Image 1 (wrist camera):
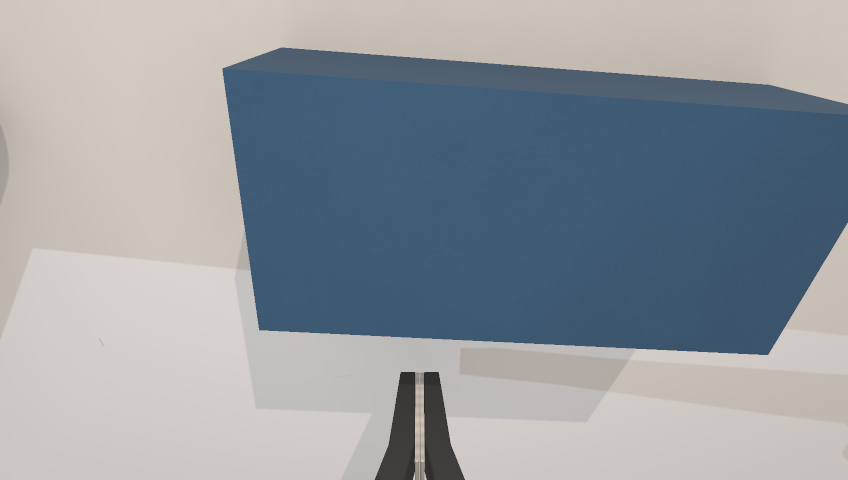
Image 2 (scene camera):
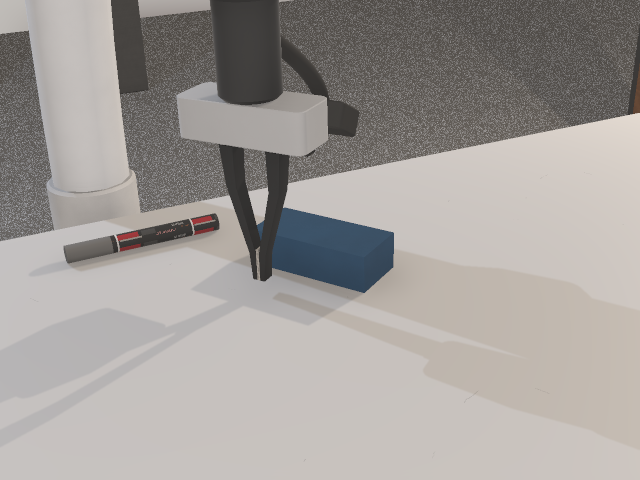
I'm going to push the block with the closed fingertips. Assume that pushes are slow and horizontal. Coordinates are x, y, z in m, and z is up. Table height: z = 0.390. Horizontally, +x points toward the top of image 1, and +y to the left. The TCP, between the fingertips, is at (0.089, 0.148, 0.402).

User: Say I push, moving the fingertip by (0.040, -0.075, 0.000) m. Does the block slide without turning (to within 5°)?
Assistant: No
